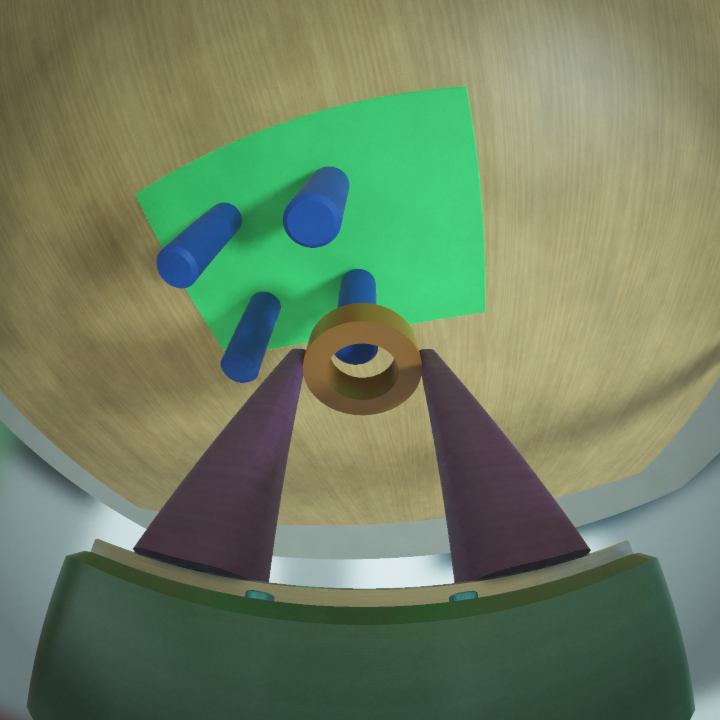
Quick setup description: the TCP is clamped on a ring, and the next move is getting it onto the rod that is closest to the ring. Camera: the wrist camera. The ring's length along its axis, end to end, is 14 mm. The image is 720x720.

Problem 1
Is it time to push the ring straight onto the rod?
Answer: No. Swing the ring's tail end 7.5° away from the camera, pivoting on its leading end. Shift the ring 3 mm left and 7 mm away from the camera. Then guide it straight on.
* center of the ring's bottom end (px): (362, 351)
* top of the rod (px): (355, 351)
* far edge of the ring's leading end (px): (360, 392)
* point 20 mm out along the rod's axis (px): (353, 385)

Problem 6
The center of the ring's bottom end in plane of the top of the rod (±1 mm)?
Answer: no
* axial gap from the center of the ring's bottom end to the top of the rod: 8 mm
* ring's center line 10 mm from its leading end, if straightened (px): (362, 369)
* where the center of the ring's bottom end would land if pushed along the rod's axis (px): (362, 339)
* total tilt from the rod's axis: 7.5°
